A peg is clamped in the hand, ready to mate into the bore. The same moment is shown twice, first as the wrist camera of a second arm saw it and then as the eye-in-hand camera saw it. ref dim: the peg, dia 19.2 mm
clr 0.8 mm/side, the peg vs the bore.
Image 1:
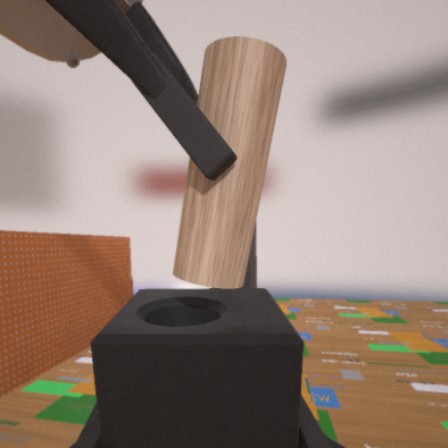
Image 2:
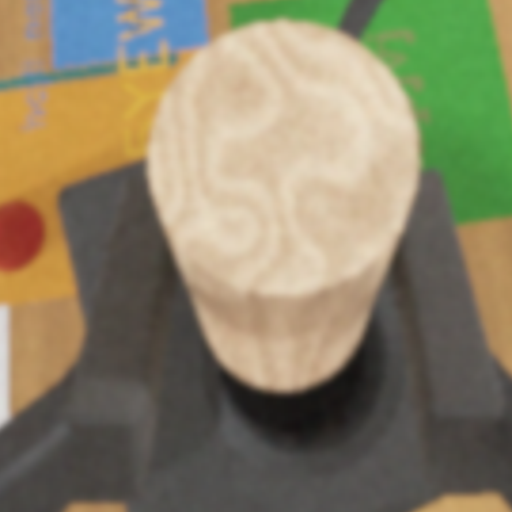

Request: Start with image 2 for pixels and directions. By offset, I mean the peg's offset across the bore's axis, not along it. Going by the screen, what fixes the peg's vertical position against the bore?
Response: Bring it lower

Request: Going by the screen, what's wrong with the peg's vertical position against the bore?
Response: It's high

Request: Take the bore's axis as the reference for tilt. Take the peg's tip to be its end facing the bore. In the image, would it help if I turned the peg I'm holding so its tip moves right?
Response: No

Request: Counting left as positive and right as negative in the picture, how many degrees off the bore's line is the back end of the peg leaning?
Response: 4°

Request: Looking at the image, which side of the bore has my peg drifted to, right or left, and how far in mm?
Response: Left, 3.1 mm

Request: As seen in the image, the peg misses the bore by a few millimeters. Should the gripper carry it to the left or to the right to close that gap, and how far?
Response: To the right, 3.1 mm

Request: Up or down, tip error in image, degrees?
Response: Down 10°

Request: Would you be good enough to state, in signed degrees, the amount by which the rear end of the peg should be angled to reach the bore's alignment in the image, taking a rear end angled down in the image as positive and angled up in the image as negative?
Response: +10°
